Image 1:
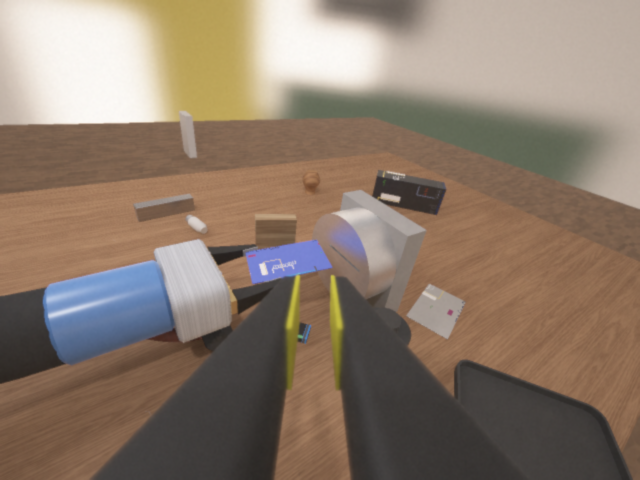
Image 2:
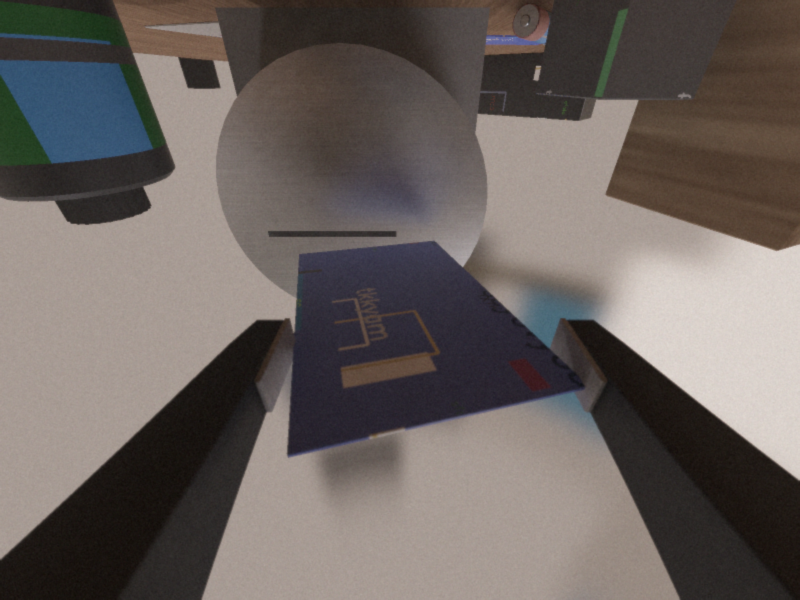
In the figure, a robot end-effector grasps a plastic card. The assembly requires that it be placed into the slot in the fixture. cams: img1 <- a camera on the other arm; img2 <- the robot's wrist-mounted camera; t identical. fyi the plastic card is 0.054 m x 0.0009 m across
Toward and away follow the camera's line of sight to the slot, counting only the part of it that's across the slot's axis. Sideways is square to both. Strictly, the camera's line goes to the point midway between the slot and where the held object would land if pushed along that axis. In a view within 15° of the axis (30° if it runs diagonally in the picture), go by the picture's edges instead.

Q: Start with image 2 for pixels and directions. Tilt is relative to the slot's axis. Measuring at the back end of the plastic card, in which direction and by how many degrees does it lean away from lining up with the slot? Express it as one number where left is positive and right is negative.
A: -11.6°
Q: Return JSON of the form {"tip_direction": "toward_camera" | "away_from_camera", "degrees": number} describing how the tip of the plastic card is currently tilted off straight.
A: {"tip_direction": "away_from_camera", "degrees": 10.5}
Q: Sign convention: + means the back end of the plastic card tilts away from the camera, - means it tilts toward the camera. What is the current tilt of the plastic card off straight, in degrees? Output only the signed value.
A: -10.5
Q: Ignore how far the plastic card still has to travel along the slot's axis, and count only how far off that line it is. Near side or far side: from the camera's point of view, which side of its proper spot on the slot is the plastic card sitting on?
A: Near side
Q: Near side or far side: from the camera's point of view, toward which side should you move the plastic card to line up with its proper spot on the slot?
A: Far side
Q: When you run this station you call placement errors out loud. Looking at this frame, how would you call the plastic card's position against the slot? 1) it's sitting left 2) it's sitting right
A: 2
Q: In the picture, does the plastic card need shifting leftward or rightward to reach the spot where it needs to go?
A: It needs shifting leftward.
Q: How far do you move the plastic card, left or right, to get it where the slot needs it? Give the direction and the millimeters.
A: 16.3 mm left
